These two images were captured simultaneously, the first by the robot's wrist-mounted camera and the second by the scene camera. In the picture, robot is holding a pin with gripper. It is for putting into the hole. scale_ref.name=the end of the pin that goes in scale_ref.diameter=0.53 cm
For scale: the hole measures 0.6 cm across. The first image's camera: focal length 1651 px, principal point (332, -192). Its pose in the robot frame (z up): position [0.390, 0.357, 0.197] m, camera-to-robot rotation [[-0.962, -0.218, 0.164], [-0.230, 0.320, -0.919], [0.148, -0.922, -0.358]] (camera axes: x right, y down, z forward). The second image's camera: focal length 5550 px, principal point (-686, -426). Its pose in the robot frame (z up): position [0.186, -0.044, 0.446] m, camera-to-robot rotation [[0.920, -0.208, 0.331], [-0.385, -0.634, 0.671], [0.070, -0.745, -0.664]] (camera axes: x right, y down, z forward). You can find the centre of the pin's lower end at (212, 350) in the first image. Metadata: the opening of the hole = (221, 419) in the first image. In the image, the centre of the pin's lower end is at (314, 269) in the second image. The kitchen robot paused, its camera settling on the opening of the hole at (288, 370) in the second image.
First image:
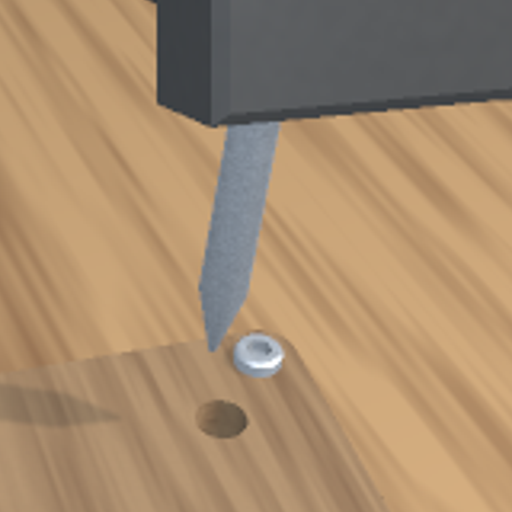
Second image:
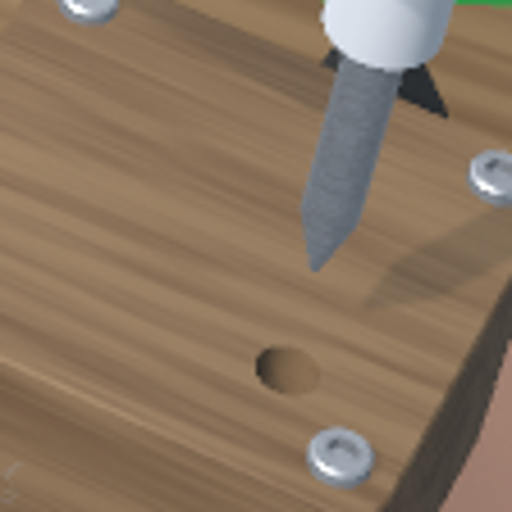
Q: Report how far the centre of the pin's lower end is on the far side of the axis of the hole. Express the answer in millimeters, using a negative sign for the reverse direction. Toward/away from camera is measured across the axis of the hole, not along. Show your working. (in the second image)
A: The second image: bottom at (314, 269), hole at (288, 370)
The first image: bottom at (212, 350), hole at (221, 419)
Let g be the gap along the axis, d the offset away from the second image's camera, and s the offset to the right in the second image
s ≈ -0.3 mm
In the second image it looks 9.4 mm out along the axis: 0.67 g + 0.74 d = 9.4
In the first image it looks 6.8 mm out along the axis: 0.75 g - 0.4 d + 0.53 s = 6.8
Solving: g = 10.8 mm, d = 2.9 mm
Answer: 2.9
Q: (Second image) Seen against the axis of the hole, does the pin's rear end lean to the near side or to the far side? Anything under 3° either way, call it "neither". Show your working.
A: If it were straight, the pin would be seen about 43° from end-on
It's seen about 42° from end-on
Its rear end leans 43 - 42 = 1° to the near side, so its bottom points to the far side
Answer: neither
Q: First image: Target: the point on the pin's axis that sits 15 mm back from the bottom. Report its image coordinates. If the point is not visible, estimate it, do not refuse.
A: (233, 234)
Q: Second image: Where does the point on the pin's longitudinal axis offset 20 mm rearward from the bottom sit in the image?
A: (355, 122)
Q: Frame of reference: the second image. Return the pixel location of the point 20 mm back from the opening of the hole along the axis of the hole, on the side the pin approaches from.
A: (330, 224)
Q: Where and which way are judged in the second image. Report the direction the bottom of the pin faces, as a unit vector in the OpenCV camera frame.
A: [-0.06, 0.73, 0.68]
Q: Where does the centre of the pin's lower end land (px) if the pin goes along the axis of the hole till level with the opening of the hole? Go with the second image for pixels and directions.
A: (291, 347)
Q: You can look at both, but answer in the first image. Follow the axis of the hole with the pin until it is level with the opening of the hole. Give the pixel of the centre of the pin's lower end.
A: (200, 428)
